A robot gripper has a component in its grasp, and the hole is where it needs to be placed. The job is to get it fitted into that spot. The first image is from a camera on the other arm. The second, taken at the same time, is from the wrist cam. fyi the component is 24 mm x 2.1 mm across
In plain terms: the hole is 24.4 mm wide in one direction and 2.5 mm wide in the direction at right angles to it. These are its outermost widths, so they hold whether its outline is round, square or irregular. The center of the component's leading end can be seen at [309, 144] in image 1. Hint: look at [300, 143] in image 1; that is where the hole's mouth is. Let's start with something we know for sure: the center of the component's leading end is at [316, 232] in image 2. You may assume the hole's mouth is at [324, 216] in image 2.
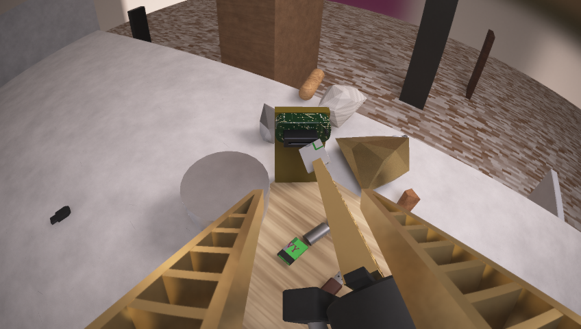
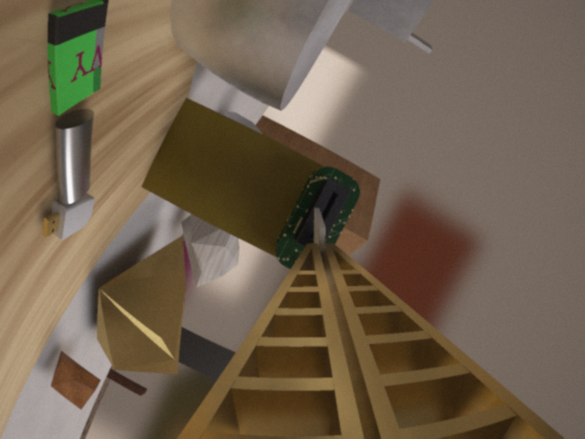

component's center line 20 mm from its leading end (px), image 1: [315, 158]
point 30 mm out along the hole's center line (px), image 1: [303, 164]
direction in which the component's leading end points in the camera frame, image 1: [-0.24, -0.72, 0.65]
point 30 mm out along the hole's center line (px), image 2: [338, 222]
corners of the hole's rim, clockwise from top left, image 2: [333, 192], [338, 194], [314, 240], [309, 237]
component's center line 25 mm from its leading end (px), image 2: [320, 251]
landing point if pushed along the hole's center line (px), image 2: [315, 232]
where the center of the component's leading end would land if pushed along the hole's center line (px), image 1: [309, 143]

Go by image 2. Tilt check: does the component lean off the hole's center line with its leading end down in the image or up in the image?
up

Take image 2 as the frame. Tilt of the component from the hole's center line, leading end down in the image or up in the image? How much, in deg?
up, 9.6°

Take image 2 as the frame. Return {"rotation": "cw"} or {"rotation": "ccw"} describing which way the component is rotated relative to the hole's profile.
{"rotation": "ccw"}

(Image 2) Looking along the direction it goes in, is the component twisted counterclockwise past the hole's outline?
Yes.

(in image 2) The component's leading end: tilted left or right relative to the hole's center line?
right

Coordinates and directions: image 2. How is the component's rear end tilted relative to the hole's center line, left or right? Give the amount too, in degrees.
left, 5.3°

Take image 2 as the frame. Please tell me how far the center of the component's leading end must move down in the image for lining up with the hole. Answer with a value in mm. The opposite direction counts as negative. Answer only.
-7.6

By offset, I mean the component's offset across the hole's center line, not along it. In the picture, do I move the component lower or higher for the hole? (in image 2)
Move it higher in the picture.
